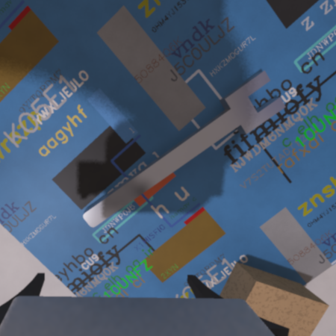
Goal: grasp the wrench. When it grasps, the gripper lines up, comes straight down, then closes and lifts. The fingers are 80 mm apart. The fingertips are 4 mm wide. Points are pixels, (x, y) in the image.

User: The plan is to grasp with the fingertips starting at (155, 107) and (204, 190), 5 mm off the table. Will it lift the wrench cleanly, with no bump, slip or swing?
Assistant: Yes.
